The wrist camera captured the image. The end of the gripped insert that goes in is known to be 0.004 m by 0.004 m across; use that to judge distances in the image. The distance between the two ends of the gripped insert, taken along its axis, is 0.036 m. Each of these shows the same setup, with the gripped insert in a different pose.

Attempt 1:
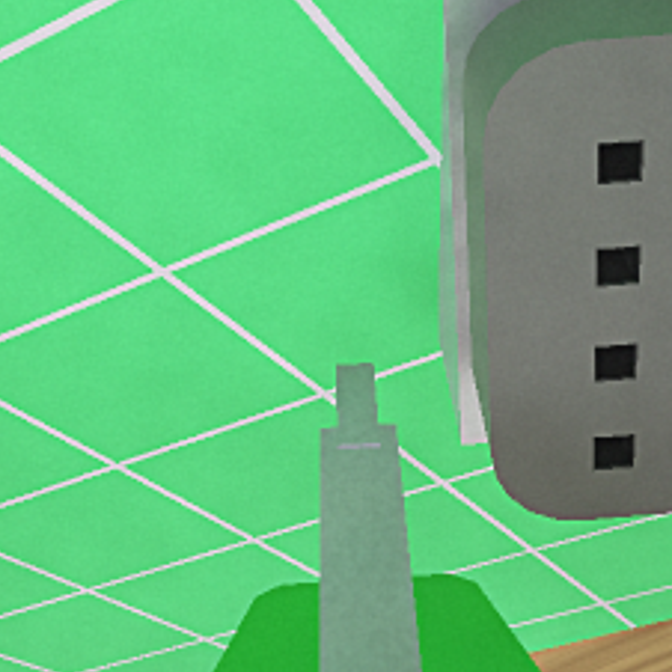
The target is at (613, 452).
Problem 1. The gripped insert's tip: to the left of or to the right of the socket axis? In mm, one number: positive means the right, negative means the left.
-25.8

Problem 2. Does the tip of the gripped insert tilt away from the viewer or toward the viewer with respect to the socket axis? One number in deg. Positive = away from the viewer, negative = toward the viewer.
0

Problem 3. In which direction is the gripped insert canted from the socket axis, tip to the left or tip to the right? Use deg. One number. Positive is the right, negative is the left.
0

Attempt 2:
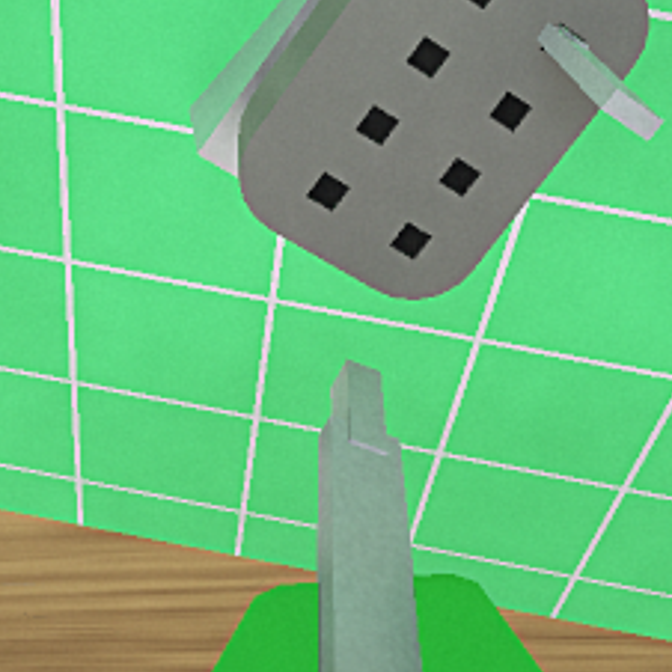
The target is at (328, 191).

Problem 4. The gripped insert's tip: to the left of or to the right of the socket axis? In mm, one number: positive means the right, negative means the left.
-0.9

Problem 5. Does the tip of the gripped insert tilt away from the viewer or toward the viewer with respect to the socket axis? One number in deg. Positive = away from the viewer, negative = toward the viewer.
-2

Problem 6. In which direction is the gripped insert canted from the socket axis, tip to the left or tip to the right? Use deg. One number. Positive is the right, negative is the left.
+5
